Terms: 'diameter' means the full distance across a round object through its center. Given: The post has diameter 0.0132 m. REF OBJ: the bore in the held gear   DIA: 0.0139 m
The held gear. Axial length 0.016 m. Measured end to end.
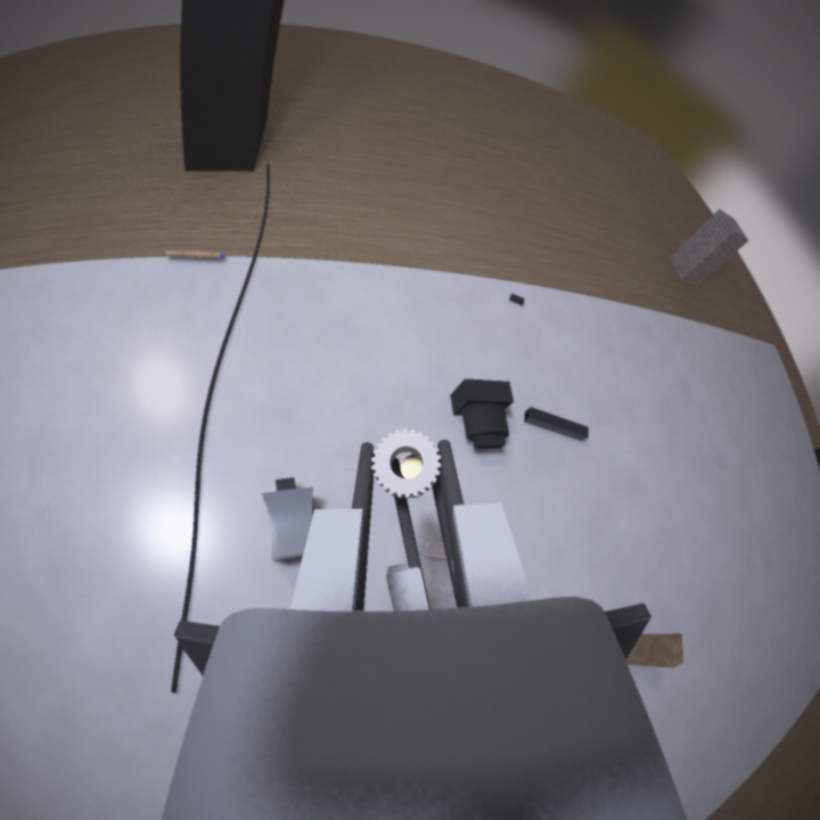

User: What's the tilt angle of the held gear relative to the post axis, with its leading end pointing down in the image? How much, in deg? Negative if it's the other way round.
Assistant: 0.0
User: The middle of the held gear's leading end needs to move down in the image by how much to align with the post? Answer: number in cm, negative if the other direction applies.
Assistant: -0.01
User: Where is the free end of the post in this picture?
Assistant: (415, 467)
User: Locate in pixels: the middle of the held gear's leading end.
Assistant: (406, 467)
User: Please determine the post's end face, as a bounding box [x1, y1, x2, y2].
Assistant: [401, 453, 430, 482]
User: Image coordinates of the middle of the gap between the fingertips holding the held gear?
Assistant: (405, 454)
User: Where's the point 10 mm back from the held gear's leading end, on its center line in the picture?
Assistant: (406, 464)
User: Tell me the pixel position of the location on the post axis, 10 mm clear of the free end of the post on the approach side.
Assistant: (416, 464)
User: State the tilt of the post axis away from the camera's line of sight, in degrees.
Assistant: 8.0
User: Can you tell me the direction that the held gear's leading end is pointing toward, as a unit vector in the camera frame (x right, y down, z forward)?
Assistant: [0.00, 0.28, 0.96]
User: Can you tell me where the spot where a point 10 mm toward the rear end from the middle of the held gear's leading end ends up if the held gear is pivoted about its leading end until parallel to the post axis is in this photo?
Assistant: (406, 464)
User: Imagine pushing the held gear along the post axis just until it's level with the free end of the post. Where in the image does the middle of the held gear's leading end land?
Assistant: (406, 467)
